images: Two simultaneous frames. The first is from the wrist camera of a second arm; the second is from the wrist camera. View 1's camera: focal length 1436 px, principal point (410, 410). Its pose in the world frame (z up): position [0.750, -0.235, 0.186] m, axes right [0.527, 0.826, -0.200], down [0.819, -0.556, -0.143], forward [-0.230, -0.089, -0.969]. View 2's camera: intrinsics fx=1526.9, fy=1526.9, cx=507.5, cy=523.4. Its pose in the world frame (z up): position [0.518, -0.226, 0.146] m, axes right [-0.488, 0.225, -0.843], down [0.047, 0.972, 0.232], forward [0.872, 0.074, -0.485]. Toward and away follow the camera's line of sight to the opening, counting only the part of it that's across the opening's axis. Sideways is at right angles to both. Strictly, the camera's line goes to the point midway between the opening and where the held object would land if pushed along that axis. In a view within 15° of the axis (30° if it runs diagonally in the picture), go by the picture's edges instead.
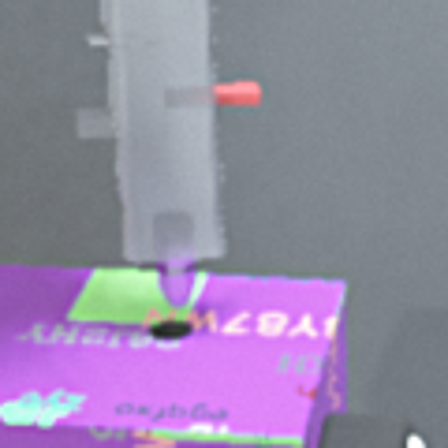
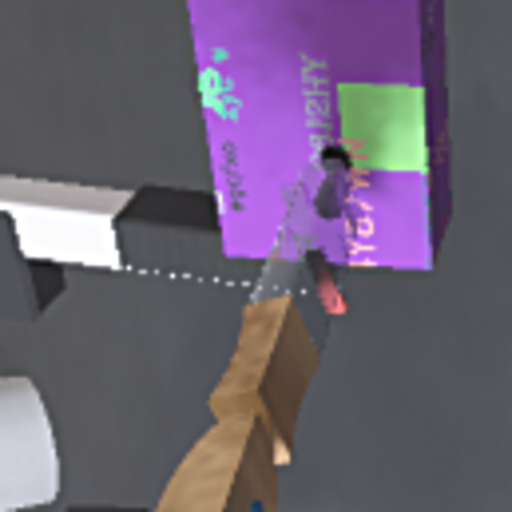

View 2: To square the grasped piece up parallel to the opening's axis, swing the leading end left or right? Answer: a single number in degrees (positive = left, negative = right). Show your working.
Leading end at (340, 174)
50 mm back along its center line: (262, 394)
If it were straight, that would be at (228, 393)
The difference has a component of 30.7 px right
At about 9.77 px/mm, that's 30.7 / 9.77 = 3.1 mm
Its back end leans asin(3.1 / 50) = 4° that way, so its leading end points left
So: -4
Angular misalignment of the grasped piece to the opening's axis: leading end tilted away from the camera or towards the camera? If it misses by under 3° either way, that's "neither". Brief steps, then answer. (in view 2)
If it were straight, the grasped piece would be seen about 30° from end-on
It's seen about 29° from end-on
Its back end leans 30 - 29 = 1° towards the camera, so its leading end points away from the camera
So: neither
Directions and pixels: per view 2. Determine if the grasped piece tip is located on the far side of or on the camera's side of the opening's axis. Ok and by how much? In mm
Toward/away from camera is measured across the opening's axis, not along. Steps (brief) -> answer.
View 2: leading end at (340, 174), opening at (335, 160)
View 1: leading end at (178, 303), opening at (170, 330)
Let g be the gap along the axis, d the offset away from view 2's camera, and s the offset to the right in view 2
s ≈ 1.3 mm
In view 2 it looks 1.3 mm out along the axis: 0.5 g + 0.87 d - 0.01 s = 1.3
In view 1 it looks 2.5 mm out along the axis: 0.87 g - 0.34 d + 0.35 s = 2.5
Solving: g = 2.4 mm, d = 0.1 mm
So: far side, 0.1 mm
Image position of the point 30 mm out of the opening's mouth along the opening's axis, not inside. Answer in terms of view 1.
(142, 23)
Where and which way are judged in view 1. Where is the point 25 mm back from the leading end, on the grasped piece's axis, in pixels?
(160, 43)
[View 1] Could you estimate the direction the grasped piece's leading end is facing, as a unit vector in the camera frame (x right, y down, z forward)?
[-0.01, 0.88, 0.48]
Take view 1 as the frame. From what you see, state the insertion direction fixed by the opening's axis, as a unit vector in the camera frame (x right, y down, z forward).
[-0.01, 0.84, 0.54]
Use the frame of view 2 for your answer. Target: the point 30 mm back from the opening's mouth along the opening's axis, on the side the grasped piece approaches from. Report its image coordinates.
(274, 277)
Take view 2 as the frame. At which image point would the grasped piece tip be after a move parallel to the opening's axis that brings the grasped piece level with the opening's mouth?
(344, 165)
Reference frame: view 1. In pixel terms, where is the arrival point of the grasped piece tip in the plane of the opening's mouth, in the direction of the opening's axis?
(180, 325)
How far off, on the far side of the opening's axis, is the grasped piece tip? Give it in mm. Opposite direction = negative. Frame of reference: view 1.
+0.9
